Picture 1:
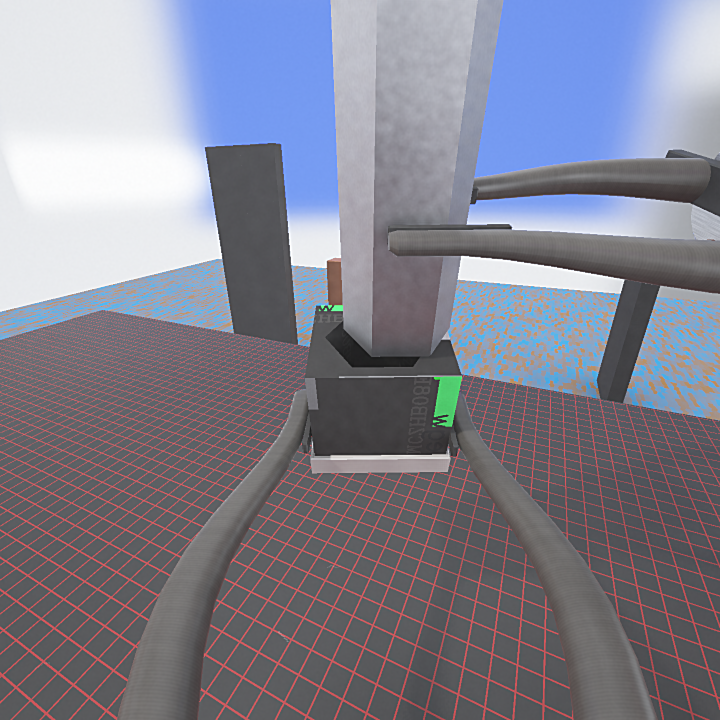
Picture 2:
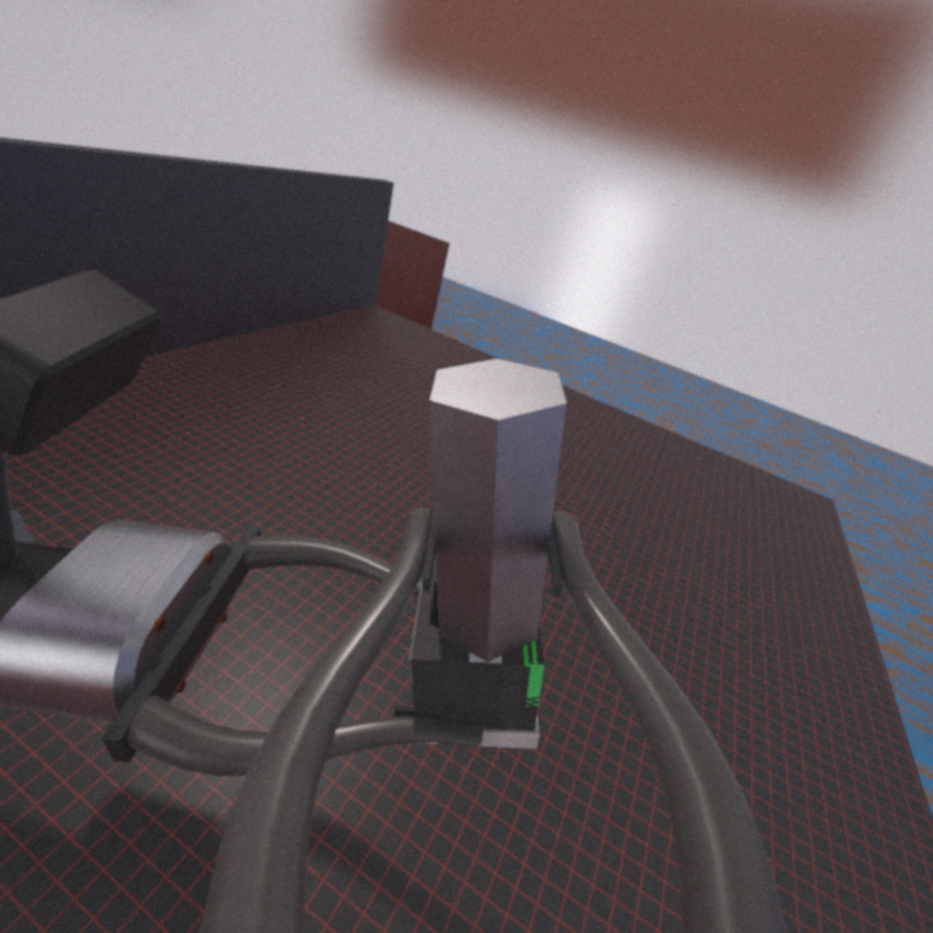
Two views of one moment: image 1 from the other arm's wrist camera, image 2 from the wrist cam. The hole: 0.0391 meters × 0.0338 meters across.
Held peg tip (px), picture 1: (396, 328)
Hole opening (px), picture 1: (380, 336)
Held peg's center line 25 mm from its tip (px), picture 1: (400, 263)
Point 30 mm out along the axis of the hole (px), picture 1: (382, 256)
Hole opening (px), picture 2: (477, 603)
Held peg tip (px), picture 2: (487, 615)
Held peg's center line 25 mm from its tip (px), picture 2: (490, 563)
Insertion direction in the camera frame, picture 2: [0.00, 0.84, 0.54]
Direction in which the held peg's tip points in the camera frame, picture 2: [0.00, 0.84, 0.54]
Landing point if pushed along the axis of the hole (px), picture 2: (487, 617)
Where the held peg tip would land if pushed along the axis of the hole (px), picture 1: (396, 330)
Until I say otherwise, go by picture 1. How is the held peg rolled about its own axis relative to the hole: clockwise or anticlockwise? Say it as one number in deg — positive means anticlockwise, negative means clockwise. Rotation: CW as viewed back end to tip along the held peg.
0
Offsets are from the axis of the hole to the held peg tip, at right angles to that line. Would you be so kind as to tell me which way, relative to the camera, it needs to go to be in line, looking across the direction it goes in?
Toward the camera
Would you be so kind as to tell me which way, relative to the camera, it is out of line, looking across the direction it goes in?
Away from the camera
